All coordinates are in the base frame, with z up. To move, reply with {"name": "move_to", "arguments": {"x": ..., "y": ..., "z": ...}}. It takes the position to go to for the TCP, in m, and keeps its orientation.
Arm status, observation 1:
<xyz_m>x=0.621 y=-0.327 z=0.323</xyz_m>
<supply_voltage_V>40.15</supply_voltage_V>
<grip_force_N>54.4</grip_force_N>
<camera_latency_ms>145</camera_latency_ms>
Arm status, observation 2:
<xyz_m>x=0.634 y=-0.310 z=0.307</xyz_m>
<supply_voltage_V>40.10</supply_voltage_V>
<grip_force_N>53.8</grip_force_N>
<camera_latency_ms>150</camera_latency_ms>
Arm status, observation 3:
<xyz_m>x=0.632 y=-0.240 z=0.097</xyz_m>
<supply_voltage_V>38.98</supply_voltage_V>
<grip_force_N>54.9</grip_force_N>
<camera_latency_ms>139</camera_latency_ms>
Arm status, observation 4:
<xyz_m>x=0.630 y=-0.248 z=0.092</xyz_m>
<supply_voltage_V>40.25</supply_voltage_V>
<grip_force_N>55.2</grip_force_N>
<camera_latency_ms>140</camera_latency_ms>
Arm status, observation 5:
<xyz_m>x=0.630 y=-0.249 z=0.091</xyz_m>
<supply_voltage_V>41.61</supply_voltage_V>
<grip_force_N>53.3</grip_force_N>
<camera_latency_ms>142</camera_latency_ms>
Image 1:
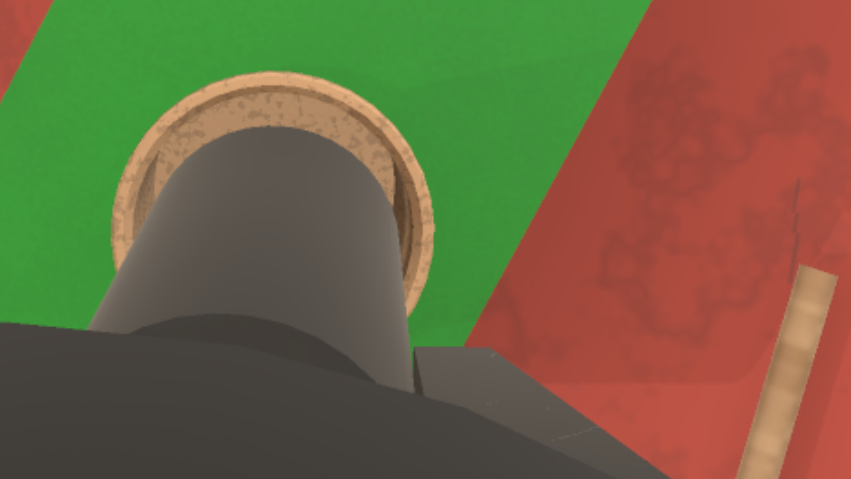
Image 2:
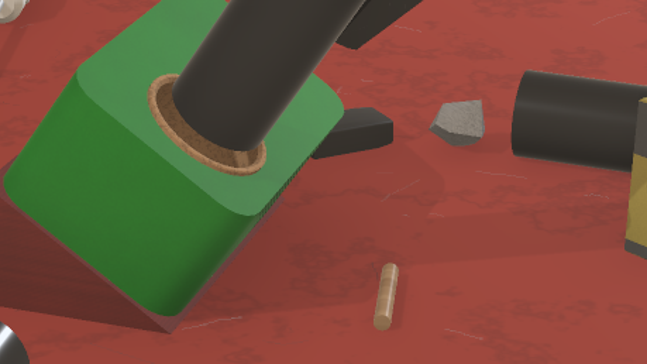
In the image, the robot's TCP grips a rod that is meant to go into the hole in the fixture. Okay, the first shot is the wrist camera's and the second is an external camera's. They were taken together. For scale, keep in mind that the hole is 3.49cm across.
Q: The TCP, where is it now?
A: x=0.630 y=-0.249 z=0.091
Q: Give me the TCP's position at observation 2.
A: x=0.634 y=-0.310 z=0.307
